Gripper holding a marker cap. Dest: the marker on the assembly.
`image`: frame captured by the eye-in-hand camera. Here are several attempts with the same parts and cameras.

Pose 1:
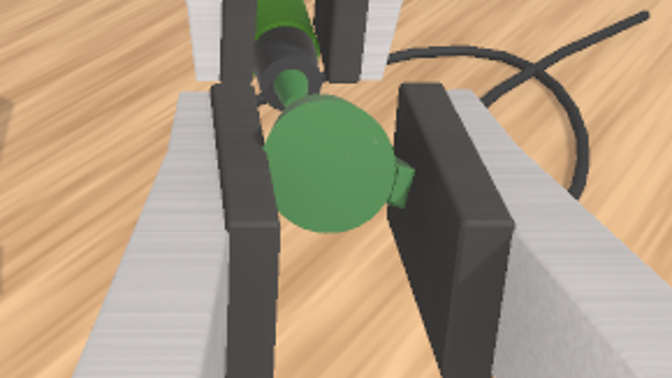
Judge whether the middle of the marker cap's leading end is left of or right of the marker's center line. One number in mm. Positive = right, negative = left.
2.6
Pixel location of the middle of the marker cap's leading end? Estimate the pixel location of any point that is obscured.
[321, 144]

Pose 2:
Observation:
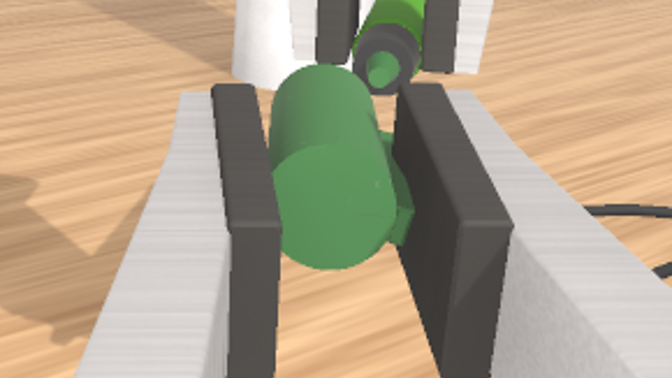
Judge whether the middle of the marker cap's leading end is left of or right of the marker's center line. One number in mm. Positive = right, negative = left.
-7.3
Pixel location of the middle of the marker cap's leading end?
[322, 112]

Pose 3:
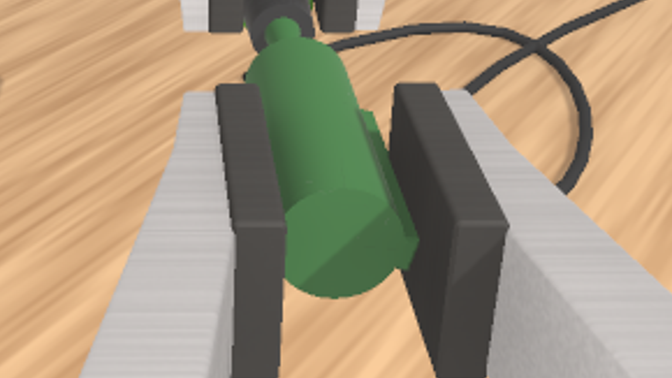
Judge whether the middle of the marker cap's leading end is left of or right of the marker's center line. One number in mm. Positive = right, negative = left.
0.0
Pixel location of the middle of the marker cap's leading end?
[295, 83]

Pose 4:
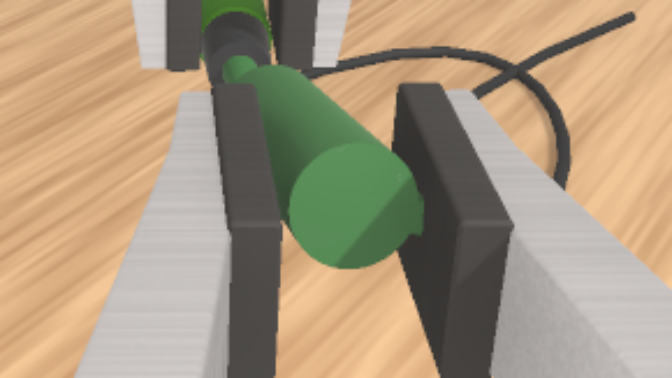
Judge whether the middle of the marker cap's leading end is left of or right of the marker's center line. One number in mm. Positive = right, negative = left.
4.0
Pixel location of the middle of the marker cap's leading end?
[270, 113]

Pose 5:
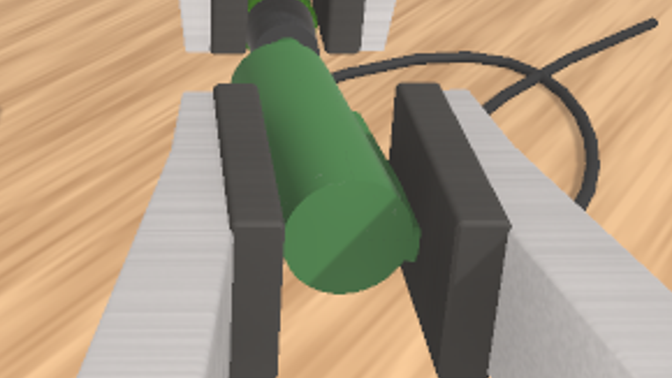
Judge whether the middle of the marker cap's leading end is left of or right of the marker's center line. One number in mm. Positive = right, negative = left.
-2.7
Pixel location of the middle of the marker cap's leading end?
[279, 88]

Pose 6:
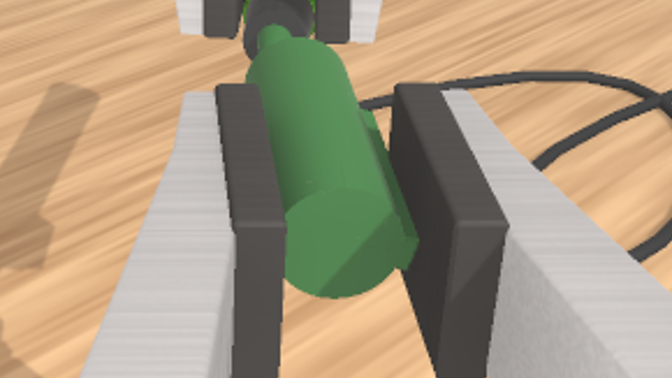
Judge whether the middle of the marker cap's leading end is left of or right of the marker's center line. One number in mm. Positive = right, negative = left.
5.2
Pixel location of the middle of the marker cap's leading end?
[295, 83]

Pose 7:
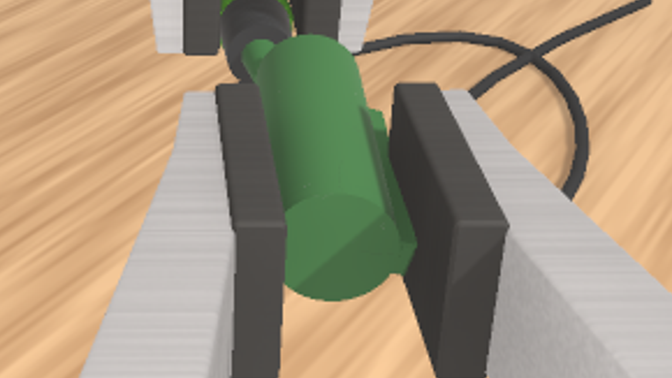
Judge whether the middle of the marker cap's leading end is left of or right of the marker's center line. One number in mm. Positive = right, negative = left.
7.0
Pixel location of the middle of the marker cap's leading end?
[307, 79]

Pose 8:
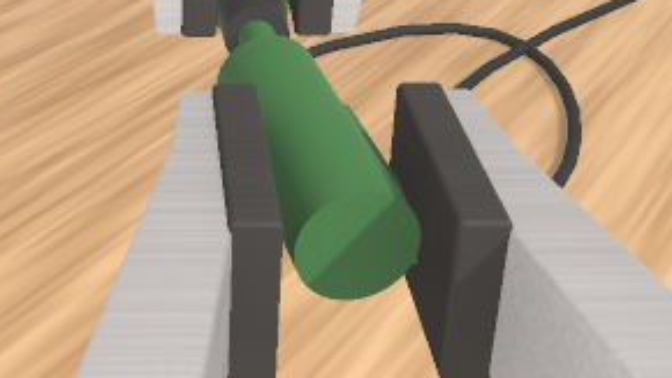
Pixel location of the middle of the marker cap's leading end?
[266, 81]
